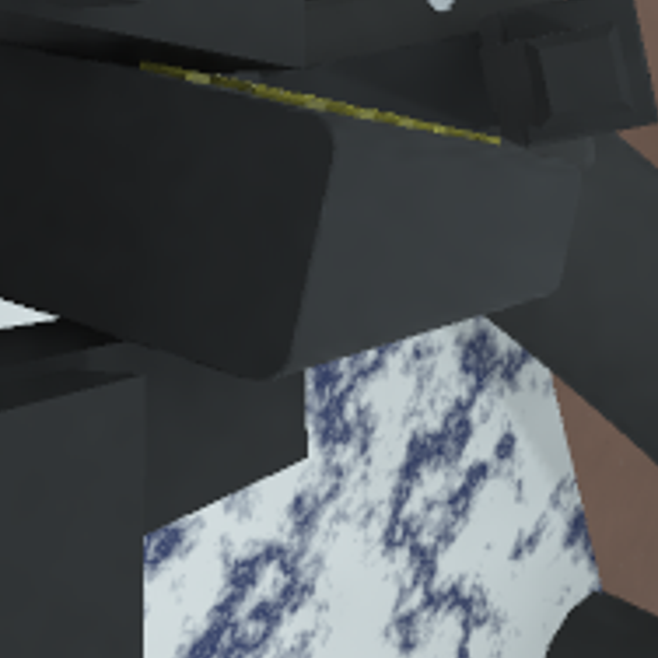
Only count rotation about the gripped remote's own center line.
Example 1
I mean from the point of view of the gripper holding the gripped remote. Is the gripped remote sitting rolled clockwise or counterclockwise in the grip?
Clockwise
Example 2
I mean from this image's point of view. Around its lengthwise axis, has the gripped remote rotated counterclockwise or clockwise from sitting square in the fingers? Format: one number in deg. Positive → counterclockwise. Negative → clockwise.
-13
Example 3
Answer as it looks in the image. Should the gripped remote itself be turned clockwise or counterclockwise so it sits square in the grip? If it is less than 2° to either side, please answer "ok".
Counterclockwise
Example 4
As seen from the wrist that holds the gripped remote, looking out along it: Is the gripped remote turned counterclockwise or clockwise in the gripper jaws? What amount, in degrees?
13° clockwise
